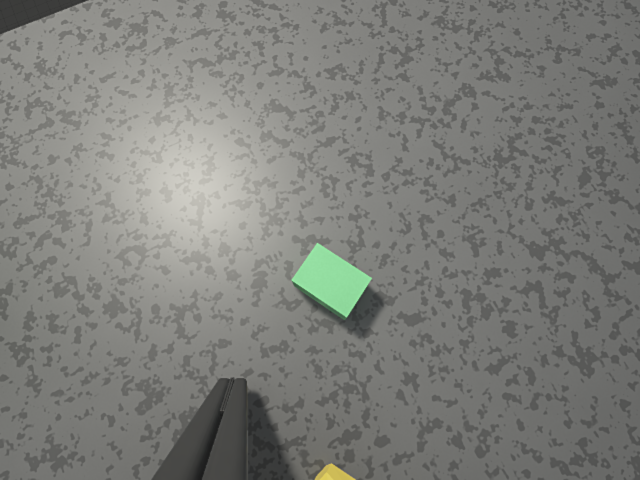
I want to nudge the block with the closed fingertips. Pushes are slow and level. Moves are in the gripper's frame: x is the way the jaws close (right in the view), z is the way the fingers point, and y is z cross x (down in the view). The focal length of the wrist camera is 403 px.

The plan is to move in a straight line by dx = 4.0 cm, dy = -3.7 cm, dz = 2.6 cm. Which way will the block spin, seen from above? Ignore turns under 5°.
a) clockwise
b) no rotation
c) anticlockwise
a
